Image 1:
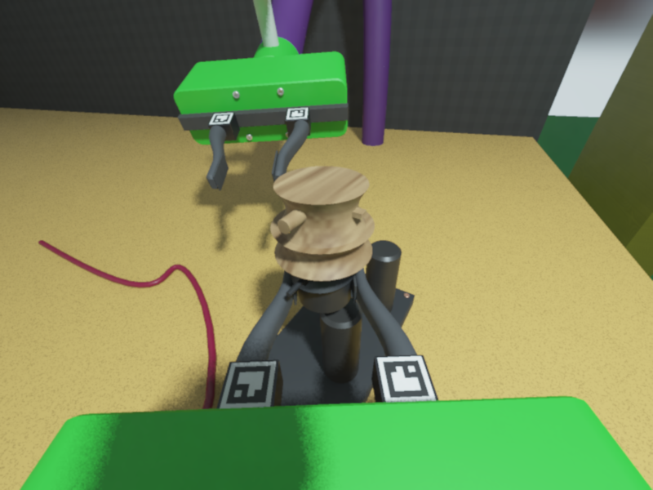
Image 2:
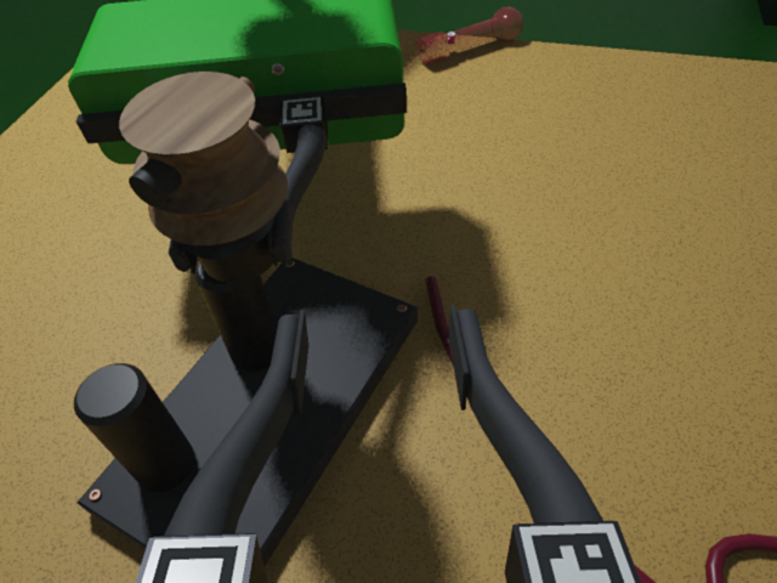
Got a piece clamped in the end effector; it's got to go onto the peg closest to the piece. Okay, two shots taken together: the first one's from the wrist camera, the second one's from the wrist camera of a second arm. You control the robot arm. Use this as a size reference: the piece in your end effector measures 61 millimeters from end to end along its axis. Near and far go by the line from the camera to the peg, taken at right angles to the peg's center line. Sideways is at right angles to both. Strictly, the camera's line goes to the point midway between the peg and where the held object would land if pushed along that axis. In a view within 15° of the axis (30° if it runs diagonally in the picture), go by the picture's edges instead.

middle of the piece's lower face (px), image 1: [324, 293]
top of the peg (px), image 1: [341, 308]
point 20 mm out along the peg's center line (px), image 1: [341, 281]
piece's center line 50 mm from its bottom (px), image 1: [322, 207]
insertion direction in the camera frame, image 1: [0.03, 0.80, 0.60]
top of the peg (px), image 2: [224, 264]
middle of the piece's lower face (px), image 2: [240, 253]
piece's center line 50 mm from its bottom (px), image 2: [199, 141]
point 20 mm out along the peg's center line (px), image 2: [209, 226]
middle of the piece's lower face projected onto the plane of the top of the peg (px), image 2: [245, 269]
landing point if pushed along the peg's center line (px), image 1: [325, 304]
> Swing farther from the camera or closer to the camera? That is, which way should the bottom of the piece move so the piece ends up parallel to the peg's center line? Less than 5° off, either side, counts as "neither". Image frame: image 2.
neither
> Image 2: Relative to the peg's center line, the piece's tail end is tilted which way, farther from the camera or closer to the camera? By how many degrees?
closer, 1.4°
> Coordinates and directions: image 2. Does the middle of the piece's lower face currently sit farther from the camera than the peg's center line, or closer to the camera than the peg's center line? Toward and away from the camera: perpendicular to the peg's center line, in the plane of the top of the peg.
closer
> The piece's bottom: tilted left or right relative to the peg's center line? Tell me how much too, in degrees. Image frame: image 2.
right, 1.1°
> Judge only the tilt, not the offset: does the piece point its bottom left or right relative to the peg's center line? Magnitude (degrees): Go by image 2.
right, 1.1°
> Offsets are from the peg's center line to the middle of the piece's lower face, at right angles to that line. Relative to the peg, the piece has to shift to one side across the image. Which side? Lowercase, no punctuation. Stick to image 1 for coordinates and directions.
right
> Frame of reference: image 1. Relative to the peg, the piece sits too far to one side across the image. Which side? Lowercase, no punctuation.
left
